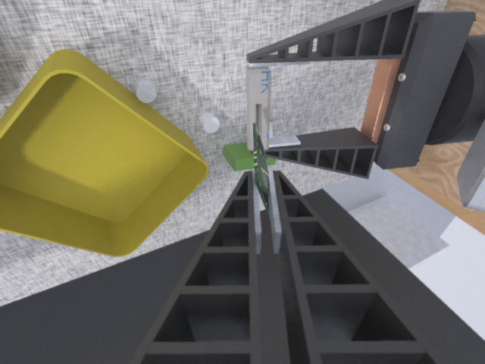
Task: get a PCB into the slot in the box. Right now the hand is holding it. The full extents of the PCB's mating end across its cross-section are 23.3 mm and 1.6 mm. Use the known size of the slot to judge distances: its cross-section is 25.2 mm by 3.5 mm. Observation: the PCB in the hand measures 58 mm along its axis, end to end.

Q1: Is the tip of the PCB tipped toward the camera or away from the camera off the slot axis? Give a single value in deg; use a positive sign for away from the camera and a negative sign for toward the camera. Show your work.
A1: If it were straight, the PCB would be seen about 25° from end-on
It's seen about 28° from end-on
Its back end leans 28 - 25 = 3° away from the camera, so its tip points toward the camera
Answer: -3

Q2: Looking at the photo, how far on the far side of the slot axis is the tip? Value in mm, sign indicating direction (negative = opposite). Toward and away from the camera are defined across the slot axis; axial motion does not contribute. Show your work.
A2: Tip at (259, 139), slot at (258, 123)
Gap along the axis ≈ 13.8 mm
Pushed straight in, it lands at (258, 130)
Its miss has a component of 6.8 px away from the camera
Scale that way ≈ 1.44 px/mm
Offset = 6.8 / 1.44 = 4.7 mm
Answer: +4.7

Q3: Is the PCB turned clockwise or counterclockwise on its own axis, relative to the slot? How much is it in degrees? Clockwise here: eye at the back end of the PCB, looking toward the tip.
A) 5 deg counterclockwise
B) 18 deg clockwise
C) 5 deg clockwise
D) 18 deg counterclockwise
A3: D

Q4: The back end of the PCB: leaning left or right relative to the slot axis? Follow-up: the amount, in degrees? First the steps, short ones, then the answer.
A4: Tip at (259, 139)
50 mm back along its center line: (263, 189)
If it were straight, that would be at (265, 185)
The difference has a component of 1.9 px left
At about 2.18 px/mm, that's 1.9 / 2.18 = 0.9 mm
Its back end leans asin(0.9 / 50) = 1° that way, so its tip points right
Answer: 1 deg left

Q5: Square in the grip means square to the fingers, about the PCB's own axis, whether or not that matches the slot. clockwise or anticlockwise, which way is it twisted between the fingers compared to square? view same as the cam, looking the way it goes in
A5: anticlockwise

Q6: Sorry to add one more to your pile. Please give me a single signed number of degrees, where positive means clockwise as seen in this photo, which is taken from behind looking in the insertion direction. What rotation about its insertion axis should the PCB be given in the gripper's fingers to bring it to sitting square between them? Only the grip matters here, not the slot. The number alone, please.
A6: 18
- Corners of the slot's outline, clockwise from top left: (256, 104), (261, 104), (261, 141), (255, 141)
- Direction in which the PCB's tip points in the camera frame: [0.02, -0.60, 0.80]
